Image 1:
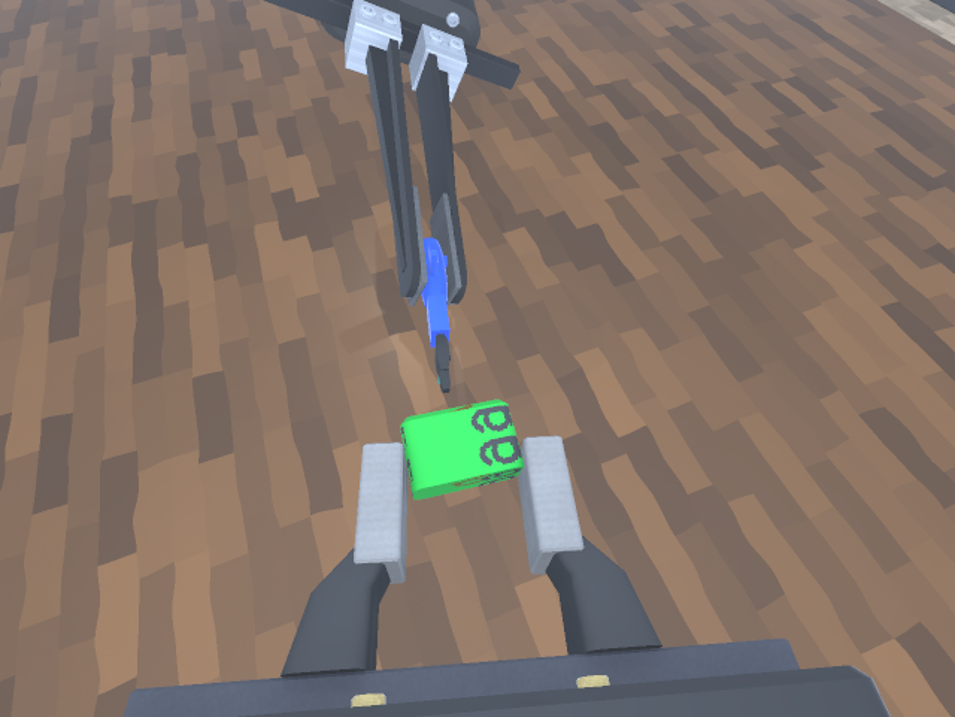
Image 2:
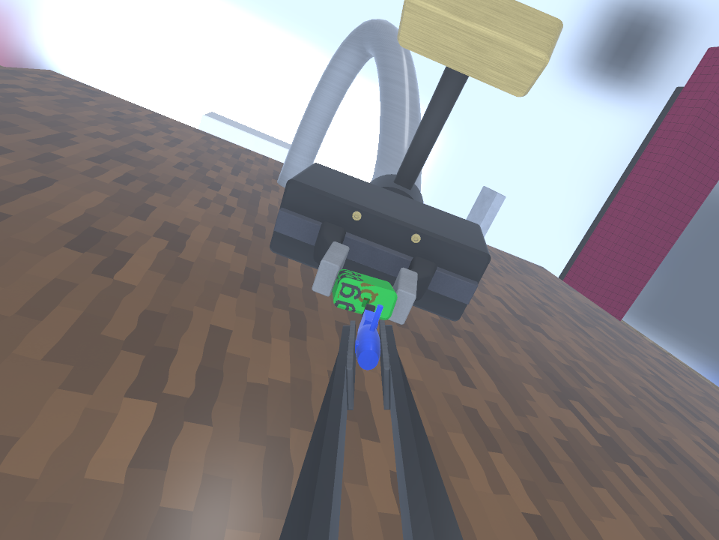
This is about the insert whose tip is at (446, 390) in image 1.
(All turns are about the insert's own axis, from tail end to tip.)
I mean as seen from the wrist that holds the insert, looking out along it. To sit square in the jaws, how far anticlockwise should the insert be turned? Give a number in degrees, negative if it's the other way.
19
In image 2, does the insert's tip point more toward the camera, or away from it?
Away
